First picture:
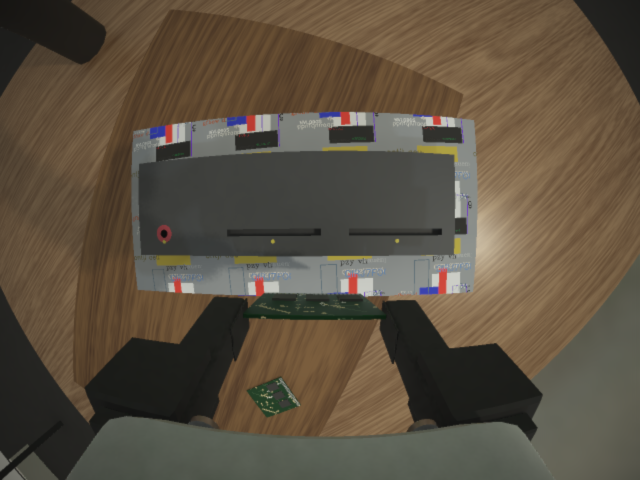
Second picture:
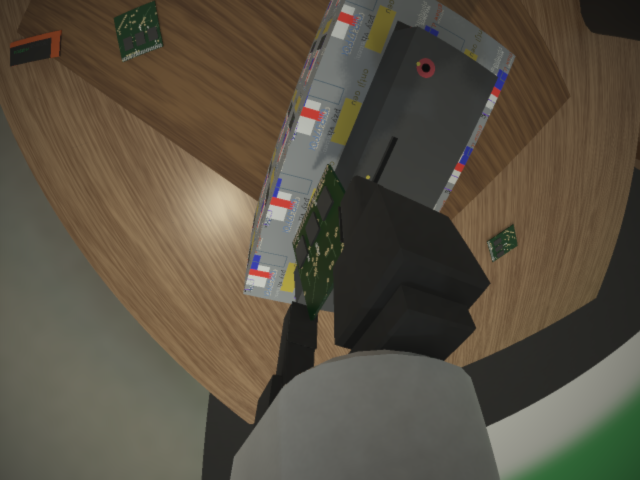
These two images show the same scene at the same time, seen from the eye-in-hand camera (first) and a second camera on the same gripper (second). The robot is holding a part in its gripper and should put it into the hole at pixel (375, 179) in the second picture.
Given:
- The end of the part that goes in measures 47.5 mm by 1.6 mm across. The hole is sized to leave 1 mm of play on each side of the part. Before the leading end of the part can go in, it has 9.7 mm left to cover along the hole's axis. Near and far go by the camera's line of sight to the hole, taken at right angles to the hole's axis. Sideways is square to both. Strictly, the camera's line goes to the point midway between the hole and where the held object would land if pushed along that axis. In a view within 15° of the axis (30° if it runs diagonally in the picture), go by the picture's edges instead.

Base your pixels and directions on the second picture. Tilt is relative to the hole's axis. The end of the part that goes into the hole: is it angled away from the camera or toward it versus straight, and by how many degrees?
Toward the camera, 8.4°
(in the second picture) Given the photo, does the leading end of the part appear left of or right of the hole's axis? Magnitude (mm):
Left, 35.9 mm
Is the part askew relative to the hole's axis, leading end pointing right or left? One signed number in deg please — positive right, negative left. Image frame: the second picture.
-2.6
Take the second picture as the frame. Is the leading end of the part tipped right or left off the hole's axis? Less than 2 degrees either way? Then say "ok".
Left
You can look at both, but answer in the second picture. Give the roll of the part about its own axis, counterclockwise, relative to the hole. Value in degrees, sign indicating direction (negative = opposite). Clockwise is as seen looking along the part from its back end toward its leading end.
-1.4
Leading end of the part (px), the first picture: [312, 294]
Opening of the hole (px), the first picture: [272, 232]
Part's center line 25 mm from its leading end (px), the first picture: [313, 303]
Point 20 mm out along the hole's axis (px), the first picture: [264, 236]
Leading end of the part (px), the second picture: [309, 206]
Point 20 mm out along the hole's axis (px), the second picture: [387, 195]
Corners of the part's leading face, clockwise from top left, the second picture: [326, 164], [330, 165], [295, 242], [292, 241]
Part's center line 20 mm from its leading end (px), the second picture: [318, 230]
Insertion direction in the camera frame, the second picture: [-0.11, -0.54, 0.83]
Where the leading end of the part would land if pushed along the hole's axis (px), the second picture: [308, 197]
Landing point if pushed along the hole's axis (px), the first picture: [313, 289]
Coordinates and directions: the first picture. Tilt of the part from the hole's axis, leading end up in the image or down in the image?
Down
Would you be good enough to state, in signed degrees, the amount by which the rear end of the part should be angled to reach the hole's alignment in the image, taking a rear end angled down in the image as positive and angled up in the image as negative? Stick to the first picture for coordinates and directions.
+7.8°
